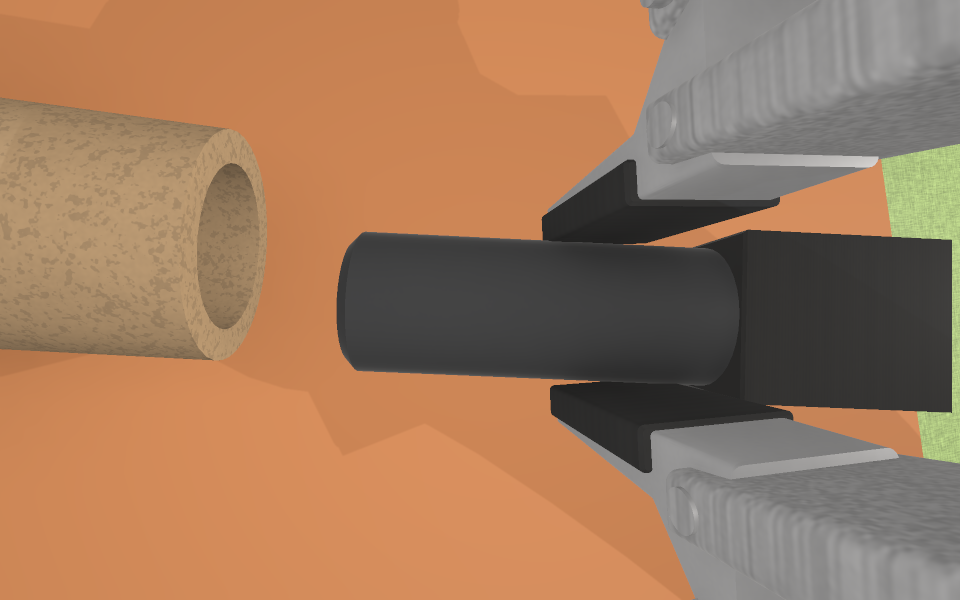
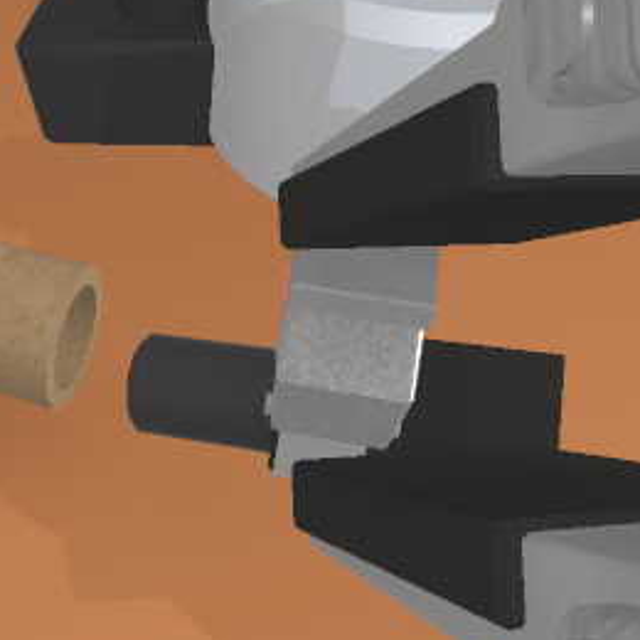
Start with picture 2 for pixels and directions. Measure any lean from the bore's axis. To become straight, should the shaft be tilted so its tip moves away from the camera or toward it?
It should be tilted so its tip moves toward the camera.
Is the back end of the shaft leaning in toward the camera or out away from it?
toward
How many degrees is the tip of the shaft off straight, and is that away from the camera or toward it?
6°, away from the camera
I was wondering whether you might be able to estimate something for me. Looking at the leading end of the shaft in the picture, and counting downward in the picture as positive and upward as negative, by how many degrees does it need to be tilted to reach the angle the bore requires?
-7°
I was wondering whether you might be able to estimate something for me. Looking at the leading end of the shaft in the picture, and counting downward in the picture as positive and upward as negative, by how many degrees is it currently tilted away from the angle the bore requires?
+7°
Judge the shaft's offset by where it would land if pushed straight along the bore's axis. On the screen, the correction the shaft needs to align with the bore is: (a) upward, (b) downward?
(a) upward
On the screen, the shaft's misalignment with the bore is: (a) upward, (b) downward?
(b) downward
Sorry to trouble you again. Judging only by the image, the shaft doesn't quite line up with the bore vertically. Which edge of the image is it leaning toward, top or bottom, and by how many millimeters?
Bottom, 6.9 mm
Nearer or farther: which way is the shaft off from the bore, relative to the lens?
Nearer
